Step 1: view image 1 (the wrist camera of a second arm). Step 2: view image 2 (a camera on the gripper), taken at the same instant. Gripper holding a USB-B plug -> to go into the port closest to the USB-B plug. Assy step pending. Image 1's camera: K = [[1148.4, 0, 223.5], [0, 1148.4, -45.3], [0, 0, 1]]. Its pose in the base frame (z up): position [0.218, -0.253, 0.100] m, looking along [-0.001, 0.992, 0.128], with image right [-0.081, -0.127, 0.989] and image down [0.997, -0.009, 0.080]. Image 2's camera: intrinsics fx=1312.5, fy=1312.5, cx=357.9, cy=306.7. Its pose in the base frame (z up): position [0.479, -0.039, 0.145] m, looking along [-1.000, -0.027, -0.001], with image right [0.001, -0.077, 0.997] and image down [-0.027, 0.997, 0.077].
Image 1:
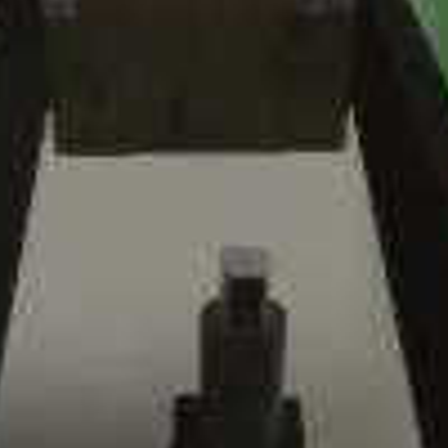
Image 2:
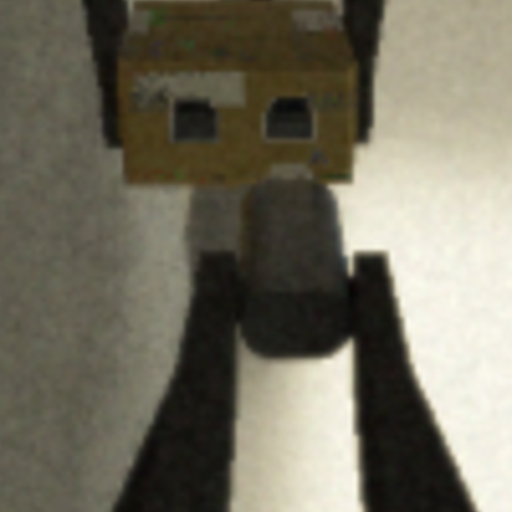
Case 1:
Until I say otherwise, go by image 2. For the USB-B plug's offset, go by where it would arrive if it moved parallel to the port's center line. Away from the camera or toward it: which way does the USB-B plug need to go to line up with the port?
toward
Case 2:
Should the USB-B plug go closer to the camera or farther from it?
Closer
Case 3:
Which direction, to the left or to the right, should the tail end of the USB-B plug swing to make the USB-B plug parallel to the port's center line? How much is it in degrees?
2° right
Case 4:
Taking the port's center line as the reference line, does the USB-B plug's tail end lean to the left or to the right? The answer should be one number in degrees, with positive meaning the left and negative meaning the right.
+2
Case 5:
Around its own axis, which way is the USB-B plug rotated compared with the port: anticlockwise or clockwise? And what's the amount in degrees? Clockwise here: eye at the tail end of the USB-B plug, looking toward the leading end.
Can't tell exactly from this view: probably between 7° clockwise and 21° anticlockwise. A closer look or another angle would help.
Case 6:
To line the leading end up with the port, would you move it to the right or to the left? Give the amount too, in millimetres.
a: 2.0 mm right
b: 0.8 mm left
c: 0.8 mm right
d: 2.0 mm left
a
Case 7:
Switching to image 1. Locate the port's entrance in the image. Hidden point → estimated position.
x=260, y=119
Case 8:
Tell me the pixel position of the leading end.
x=246, y=261
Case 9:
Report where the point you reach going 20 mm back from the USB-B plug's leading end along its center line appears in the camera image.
x=242, y=349
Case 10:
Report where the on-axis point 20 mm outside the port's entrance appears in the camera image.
x=258, y=222
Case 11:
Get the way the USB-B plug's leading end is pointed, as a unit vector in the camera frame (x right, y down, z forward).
[0.03, -0.89, -0.45]
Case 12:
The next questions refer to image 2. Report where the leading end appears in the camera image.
x=288, y=184
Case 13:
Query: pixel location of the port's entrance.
x=289, y=118
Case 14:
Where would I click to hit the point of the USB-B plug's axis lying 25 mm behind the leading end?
x=291, y=243
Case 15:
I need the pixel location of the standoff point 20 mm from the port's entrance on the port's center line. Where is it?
x=295, y=153
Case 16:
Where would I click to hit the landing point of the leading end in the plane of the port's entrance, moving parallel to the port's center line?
x=280, y=129
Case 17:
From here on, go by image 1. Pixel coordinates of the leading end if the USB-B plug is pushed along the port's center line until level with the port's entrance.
x=248, y=112
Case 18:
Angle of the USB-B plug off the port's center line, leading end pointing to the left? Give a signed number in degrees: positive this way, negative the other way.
-2
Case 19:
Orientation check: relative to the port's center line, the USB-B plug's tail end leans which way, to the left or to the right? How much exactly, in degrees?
2° left
